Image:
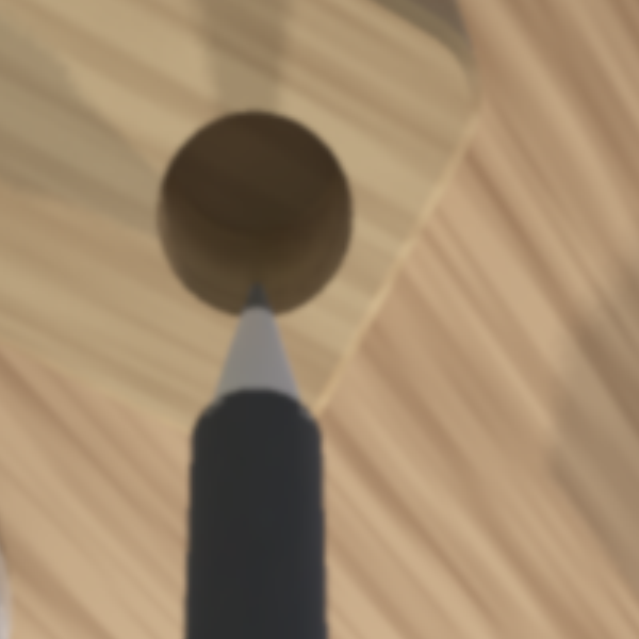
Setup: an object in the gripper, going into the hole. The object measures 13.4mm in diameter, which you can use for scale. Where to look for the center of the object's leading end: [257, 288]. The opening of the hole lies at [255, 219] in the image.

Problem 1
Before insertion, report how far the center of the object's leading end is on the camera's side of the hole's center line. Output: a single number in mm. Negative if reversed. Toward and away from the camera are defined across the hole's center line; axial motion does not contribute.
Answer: -6.4
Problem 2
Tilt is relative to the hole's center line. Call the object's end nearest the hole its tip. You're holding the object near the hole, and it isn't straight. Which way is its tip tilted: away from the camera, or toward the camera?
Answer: toward
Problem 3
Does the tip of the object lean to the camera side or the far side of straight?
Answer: It leans to the camera side, by 12°.
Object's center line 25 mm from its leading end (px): [256, 436]
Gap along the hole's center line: 2.1 mm
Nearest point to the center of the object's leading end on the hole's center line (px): [255, 226]
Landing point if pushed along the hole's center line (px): [257, 280]
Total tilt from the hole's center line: 12°
